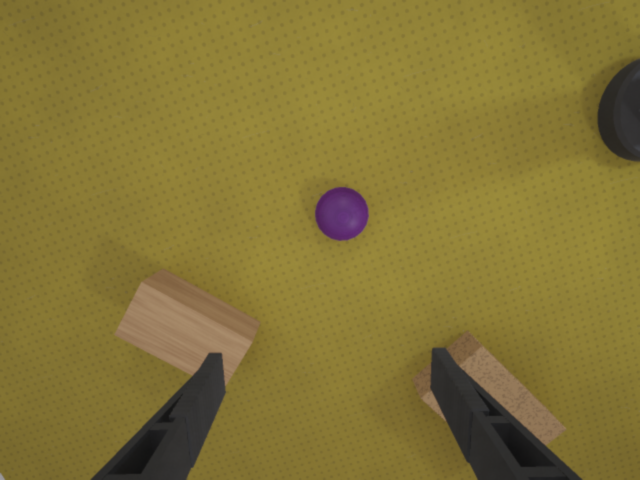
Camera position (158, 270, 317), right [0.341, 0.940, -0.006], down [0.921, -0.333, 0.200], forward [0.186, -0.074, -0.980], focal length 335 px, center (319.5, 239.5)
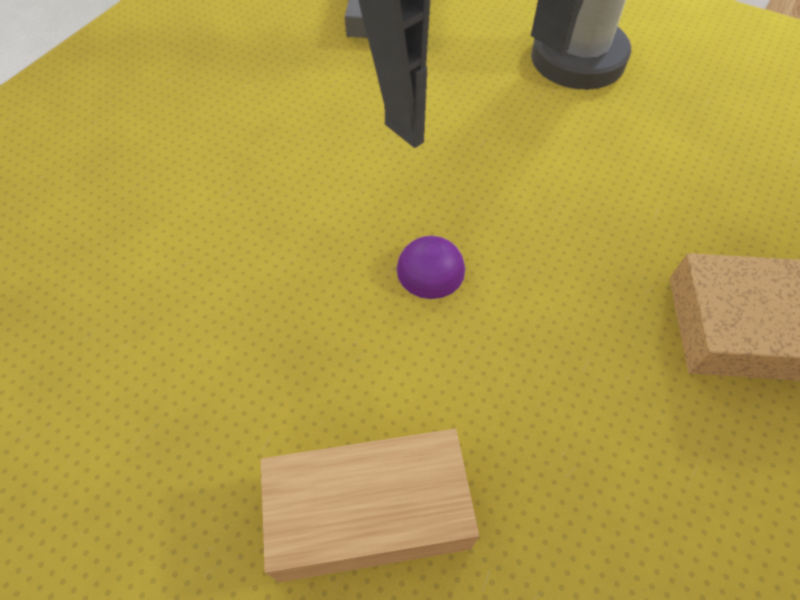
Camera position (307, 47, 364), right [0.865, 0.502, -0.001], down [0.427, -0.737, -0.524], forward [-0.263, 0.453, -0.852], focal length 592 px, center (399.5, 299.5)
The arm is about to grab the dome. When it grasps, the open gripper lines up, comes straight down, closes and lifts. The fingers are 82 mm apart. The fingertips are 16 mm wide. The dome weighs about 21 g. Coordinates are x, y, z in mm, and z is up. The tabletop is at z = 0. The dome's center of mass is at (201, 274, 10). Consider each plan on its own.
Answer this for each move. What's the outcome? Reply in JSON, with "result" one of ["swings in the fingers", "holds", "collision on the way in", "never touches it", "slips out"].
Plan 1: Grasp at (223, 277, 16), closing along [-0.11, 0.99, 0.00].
{"result": "slips out"}
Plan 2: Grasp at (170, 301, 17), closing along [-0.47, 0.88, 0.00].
{"result": "collision on the way in"}
